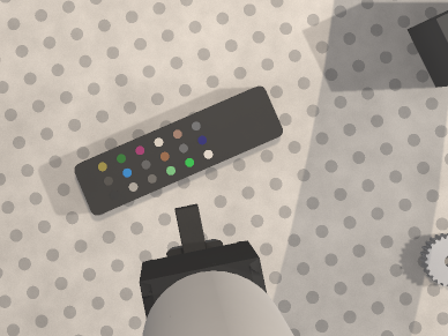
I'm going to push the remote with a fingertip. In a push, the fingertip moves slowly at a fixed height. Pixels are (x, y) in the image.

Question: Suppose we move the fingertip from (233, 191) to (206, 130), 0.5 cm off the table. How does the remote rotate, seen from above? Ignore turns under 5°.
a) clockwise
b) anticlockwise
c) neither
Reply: b
